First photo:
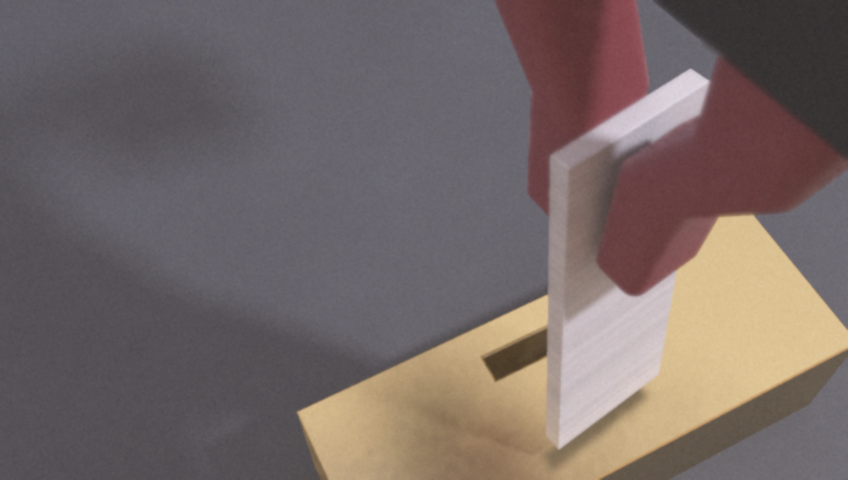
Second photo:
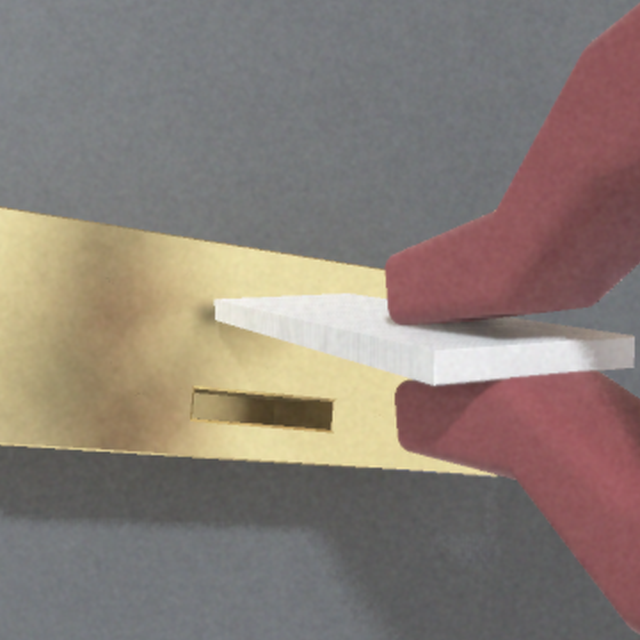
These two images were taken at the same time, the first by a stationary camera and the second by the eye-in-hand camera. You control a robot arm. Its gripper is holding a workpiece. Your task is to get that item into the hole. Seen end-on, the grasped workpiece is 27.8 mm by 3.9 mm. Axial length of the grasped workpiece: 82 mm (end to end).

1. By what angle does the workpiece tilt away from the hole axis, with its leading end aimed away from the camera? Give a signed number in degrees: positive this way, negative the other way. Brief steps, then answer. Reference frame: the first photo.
Leading end at [603, 405]
50 mm back along its center line: [618, 253]
If it were straight, that would be at [644, 288]
The difference has a component of 28.9 px farther from the camera
At about 5.1 px/mm, that's 28.9 / 5.1 = 5.7 mm
Its tail end leans asin(5.7 / 50) = 7° that way, so its leading end points closer to the camera
So: -7

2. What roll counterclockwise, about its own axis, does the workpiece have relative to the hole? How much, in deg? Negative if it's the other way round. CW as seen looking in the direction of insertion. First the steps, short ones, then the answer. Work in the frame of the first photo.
Across its leading end, its midline runs from [596, 399] to [609, 411]
Matched to the hole, that would run from [598, 398] to [608, 412]
So it's rolled about 10° counterclockwise
So: 10

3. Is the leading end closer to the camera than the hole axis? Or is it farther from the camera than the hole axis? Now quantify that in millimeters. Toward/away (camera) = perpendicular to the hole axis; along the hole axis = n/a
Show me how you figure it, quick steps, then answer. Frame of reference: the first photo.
The first photo: leading end at [603, 405], hole at [548, 339]
The second photo: leading end at [283, 306], hole at [266, 409]
Let g be the gap along the axis, d the offset away from the first photo's camera, and s the offset to the right in the first photo
s ≈ 14.7 mm
In the first photo it looks -10.9 mm out along the axis: 0.45 g + 0.89 d - 0.07 s = -10.9
In the second photo it looks 2.3 mm out along the axis: 0.37 g - 0.68 d - 0.63 s = 2.3
Solving: g = 5.6 mm, d = -13.9 mm
So: 13.9 mm closer
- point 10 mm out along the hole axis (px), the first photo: [552, 319]
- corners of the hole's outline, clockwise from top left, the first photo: [483, 357], [598, 302], [612, 322], [496, 379]
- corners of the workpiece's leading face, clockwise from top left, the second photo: [214, 299], [347, 293], [348, 312], [214, 319]
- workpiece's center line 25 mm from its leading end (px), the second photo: [336, 317]
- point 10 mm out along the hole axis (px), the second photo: [285, 410]
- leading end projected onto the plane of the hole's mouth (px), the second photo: [272, 308]
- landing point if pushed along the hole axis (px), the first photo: [599, 415]
